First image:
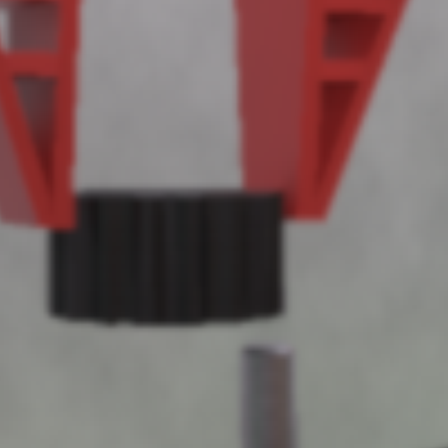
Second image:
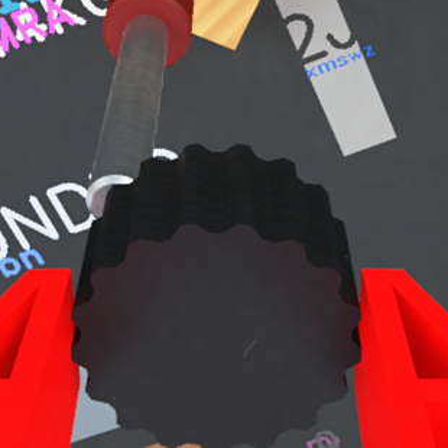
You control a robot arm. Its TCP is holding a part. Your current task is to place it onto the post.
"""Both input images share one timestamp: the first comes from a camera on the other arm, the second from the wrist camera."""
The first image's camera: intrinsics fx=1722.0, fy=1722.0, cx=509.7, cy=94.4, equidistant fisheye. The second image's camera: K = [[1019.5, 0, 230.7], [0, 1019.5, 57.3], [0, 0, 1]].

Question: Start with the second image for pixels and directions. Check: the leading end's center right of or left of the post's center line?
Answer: right

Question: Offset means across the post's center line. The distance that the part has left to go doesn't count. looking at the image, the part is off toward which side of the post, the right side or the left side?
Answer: the right side

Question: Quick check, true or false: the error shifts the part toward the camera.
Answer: False
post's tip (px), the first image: [267, 345]
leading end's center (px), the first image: [167, 313]
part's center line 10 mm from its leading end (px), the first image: [166, 226]
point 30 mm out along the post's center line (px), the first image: [266, 85]
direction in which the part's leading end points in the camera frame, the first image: [0.00, 1.00, -0.02]
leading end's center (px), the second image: [217, 255]
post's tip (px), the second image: [116, 204]
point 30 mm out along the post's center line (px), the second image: [78, 411]
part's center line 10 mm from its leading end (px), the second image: [216, 317]
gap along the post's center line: 3.8 mm
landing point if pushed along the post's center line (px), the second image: [218, 234]
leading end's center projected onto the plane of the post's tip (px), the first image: [167, 346]
